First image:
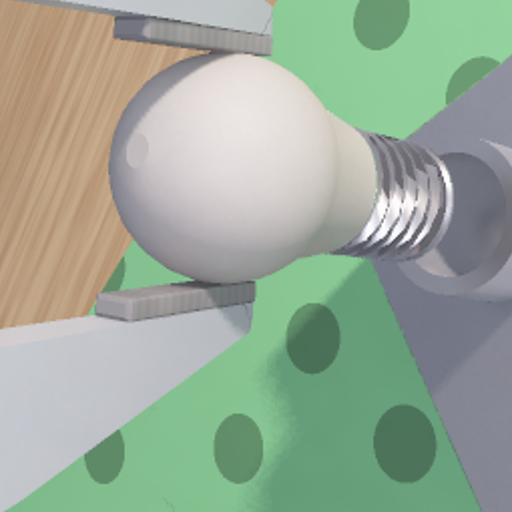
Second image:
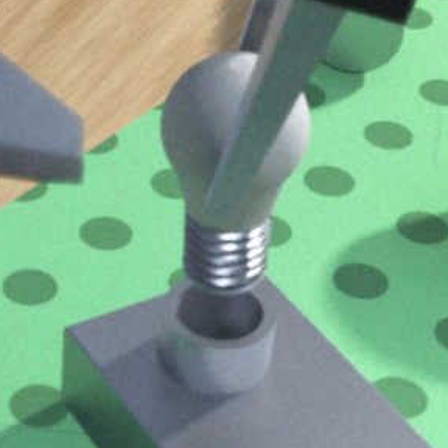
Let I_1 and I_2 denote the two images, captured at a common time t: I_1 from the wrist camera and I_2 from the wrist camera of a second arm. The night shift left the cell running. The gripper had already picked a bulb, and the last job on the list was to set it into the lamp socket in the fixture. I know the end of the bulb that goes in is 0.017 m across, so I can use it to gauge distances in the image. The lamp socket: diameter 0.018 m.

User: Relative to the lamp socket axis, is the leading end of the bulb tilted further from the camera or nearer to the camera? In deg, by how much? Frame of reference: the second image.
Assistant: further, 1°
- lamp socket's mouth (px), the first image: [451, 214]
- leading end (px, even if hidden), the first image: [406, 202]
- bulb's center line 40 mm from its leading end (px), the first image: [192, 161]
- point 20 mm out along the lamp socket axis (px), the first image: [366, 194]
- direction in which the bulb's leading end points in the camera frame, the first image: [0.72, 0.16, 0.68]
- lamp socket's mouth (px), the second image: [219, 310]
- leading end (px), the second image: [223, 269]
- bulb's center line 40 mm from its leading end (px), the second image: [236, 103]
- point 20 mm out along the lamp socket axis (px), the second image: [228, 233]
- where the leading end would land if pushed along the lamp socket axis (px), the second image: [218, 309]
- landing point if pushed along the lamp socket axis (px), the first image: [450, 212]
